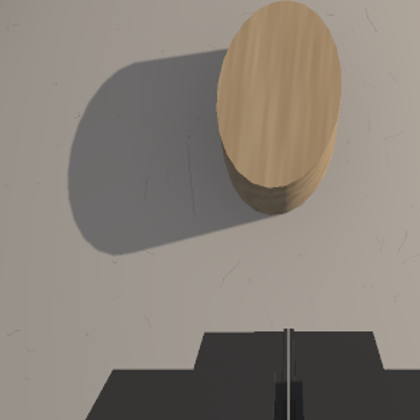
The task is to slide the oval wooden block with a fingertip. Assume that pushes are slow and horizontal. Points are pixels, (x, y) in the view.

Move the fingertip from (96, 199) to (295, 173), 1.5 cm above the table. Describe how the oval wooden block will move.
It slides, and turns counterclockwise by about 45° (seen from above).
